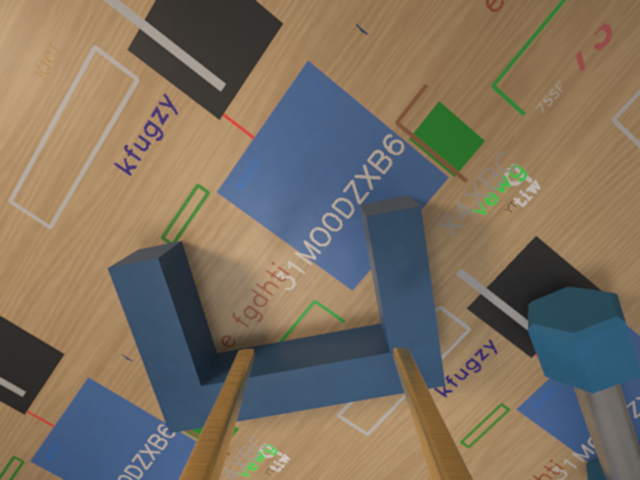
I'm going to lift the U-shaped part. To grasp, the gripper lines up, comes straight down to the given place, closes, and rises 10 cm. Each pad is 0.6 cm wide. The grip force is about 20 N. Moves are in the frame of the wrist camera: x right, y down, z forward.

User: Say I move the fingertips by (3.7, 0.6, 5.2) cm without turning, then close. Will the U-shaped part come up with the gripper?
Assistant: Yes
